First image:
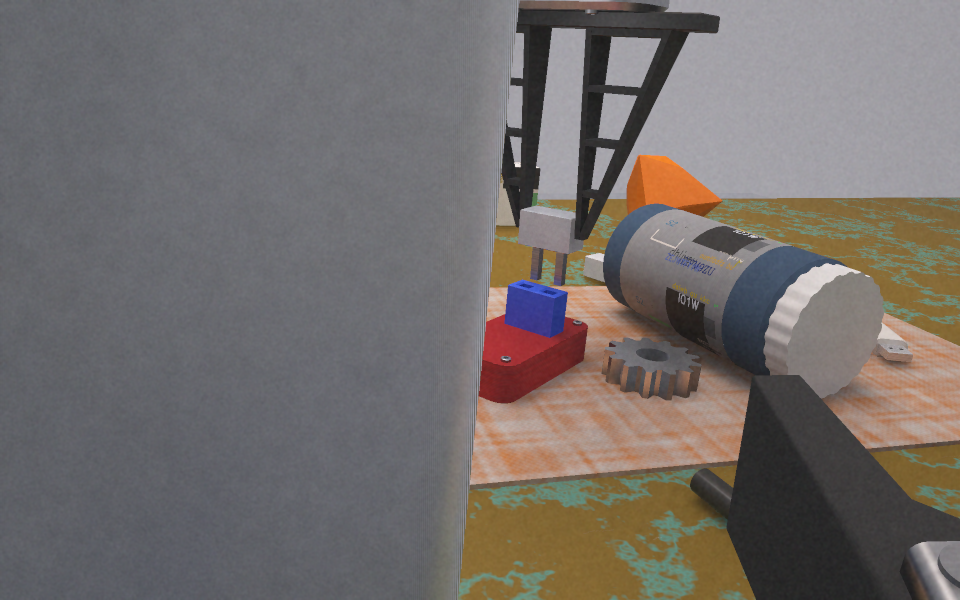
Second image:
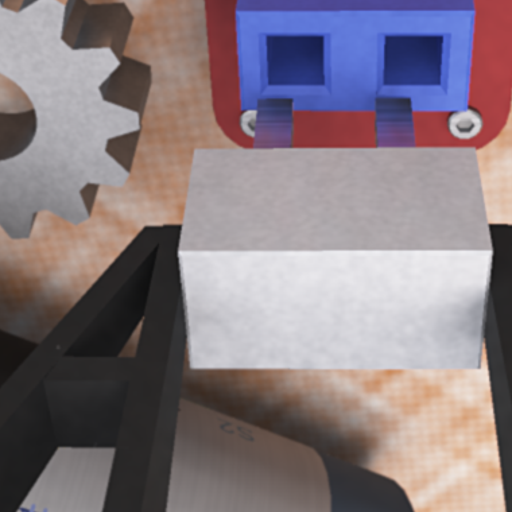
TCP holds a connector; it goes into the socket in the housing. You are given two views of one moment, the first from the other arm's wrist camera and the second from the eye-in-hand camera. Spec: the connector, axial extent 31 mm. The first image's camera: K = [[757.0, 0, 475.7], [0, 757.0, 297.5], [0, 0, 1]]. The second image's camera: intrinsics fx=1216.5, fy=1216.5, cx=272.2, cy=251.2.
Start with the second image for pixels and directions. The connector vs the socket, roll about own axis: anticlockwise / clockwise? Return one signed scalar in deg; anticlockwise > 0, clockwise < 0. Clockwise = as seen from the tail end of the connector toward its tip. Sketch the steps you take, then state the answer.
Across its tip, its midline runs from (258, 113) to (410, 112)
Matched to the socket, that would run from (258, 113) to (410, 112)
So it's rolled about 0°
=> 0
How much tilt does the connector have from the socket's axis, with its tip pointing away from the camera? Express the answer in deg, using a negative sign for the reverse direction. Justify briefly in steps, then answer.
If it were straight, the connector would be seen about 33° from end-on
It's seen about 32° from end-on
Its tail end leans 33 - 32 = 1° nearer to the camera, so its tip points further from the camera
=> 1
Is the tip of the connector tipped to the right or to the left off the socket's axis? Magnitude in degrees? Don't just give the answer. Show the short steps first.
Tip at (334, 113)
30 mm back along its center line: (334, 304)
If it were straight, that would be at (326, 308)
The difference has a component of 8.1 px to the right
At about 11.96 px/mm, that's 8.1 / 11.96 = 0.7 mm
Its tail end leans asin(0.7 / 30) = 1° that way, so its tip points to the left
=> Left, 1 deg
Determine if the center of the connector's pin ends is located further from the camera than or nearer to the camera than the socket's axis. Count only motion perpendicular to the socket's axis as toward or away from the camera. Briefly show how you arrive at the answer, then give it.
The second image: tip at (334, 113), socket at (353, 64)
The first image: tip at (547, 281), socket at (537, 288)
Let g be the gap along the axis, d the offset away from the second image's camera, and s the offset to the right in the second image
s ≈ -1.9 mm
In the second image it looks 5.0 mm out along the axis: 0.51 g + 0.86 d + 0.01 s = 5.0
In the first image it looks 3.3 mm out along the axis: 0.96 g + 0.25 d + 0.15 s = 3.3
Solving: g = 2.6 mm, d = 4.3 mm
=> Further
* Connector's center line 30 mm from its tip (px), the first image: (552, 214)
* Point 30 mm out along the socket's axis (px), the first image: (545, 221)
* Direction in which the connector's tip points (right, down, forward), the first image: [-0.05, 0.95, 0.31]
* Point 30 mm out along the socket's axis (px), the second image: (350, 250)
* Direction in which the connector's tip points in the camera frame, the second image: [0.04, -0.62, 0.78]
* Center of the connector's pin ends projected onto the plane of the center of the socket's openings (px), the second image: (334, 99)
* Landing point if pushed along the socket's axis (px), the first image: (546, 287)
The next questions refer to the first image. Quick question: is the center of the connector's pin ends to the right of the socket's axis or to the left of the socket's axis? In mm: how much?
Right, 3.8 mm
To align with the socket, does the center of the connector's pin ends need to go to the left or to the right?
Left
